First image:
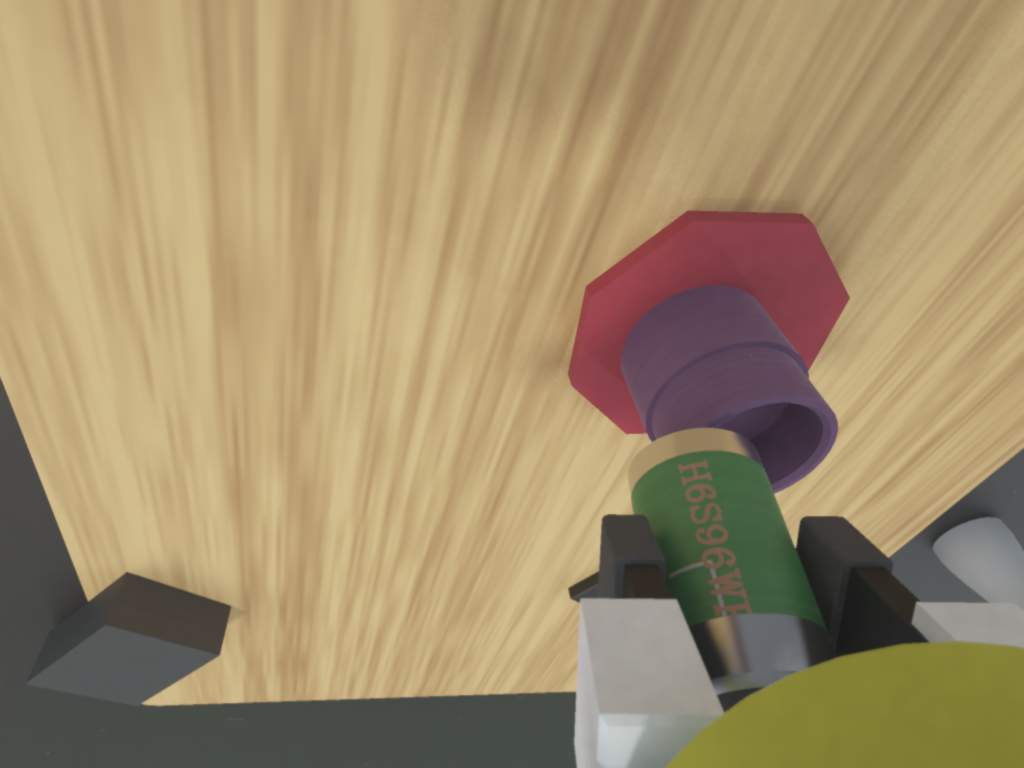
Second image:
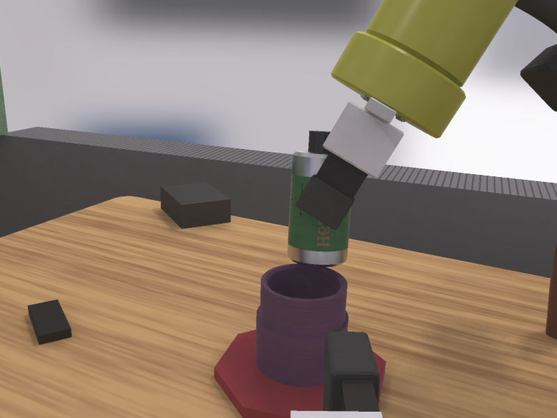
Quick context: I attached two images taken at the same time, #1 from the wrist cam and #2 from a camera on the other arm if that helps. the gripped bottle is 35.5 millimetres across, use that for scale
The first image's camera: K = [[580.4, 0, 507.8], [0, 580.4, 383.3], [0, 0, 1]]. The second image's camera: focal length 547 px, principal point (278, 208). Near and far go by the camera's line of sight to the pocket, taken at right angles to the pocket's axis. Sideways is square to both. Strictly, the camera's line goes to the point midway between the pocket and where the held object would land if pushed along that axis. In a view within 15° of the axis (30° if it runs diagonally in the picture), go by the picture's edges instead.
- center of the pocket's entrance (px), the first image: (755, 456)
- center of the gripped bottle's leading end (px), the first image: (690, 465)
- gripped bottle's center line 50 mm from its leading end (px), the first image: (740, 647)
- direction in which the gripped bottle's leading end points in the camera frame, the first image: [0.01, -0.68, 0.73]
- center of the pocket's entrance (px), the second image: (304, 280)
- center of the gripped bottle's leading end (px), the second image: (316, 259)
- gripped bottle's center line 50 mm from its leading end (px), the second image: (322, 175)
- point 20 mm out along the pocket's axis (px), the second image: (305, 247)
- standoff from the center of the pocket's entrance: 4.0 mm
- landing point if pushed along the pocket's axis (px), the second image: (316, 266)
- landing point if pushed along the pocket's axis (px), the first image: (685, 454)

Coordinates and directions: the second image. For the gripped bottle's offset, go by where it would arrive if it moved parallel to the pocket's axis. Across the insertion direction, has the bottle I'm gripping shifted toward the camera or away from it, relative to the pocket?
It has shifted away from the camera.

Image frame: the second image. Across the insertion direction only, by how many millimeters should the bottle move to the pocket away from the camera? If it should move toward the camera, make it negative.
-21.4 mm

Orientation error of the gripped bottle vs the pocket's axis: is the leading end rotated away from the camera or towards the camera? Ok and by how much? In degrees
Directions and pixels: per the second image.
towards, 8 degrees

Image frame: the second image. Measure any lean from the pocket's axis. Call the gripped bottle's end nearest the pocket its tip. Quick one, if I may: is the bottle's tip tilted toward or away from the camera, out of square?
Toward

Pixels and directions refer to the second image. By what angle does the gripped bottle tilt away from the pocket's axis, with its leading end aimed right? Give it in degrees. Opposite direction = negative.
0

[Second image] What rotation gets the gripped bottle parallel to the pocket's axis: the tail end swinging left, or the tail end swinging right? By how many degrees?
0 degrees
